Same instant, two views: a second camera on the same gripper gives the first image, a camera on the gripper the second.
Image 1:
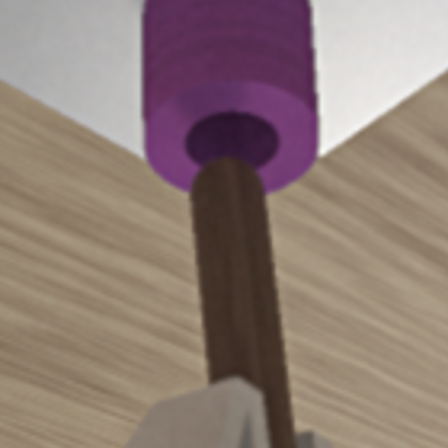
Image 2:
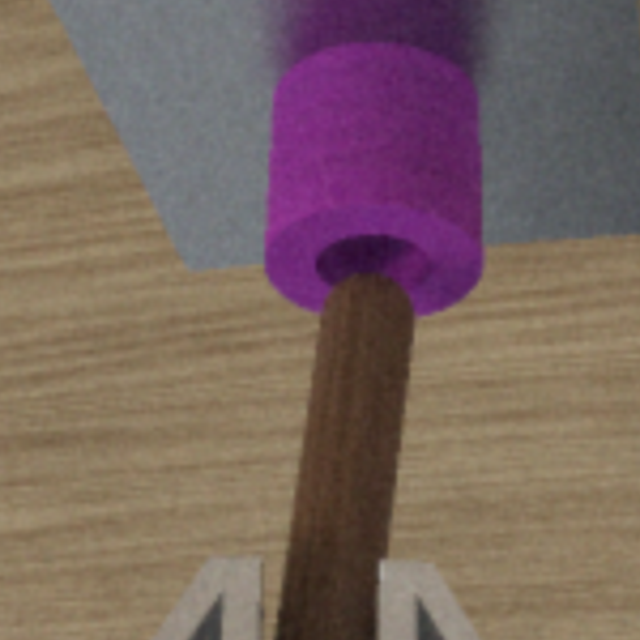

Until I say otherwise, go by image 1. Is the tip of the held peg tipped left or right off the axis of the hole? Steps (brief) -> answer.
Tip at (224, 164)
20 mm back along its center line: (244, 349)
If it were straight, that would be at (230, 342)
The difference has a component of 14.6 px right
At about 11.05 px/mm, that's 14.6 / 11.05 = 1.3 mm
Its tail end leans asin(1.3 / 20) = 4° that way, so its tip points left
Final answer: Left

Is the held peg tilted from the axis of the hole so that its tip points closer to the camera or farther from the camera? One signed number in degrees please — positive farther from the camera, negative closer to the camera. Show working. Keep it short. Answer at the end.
If it were straight, the held peg would be seen about 51° from end-on
It's seen about 55° from end-on
Its tail end leans 55 - 51 = 4° farther from the camera, so its tip points closer to the camera
Final answer: -4
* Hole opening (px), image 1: (232, 143)
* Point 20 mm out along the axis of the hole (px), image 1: (238, 320)
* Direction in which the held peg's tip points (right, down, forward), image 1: [-0.11, -0.93, 0.35]
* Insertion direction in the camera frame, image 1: [-0.04, -0.91, 0.42]
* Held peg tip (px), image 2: (373, 280)
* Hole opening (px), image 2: (373, 266)
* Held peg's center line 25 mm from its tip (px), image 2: (334, 573)
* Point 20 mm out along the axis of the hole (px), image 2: (370, 494)
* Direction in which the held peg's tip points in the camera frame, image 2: [0.12, -0.94, 0.31]
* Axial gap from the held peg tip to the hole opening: 1.9 mm
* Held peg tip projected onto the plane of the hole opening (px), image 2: (373, 259)
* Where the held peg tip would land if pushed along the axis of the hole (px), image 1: (223, 148)
